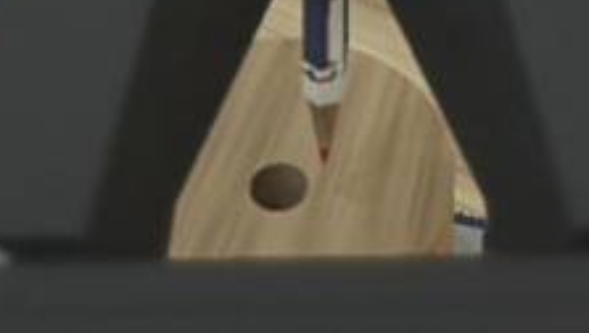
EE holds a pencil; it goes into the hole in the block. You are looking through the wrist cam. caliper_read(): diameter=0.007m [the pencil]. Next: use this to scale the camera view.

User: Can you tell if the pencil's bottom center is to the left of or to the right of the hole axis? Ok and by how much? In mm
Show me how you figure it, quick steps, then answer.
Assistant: Bottom at (324, 161), hole at (279, 186)
Gap along the axis ≈ 5.9 mm
Pushed straight in, it lands at (324, 193)
Its miss has a component of 45.1 px right
Scale that way ≈ 6.43 px/mm
Offset = 45.1 / 6.43 = 7.0 mm
=> 7.0 mm right
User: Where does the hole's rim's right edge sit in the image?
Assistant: (308, 185)
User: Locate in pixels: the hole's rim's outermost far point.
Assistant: (279, 163)
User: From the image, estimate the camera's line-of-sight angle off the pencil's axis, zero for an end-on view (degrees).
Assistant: 46
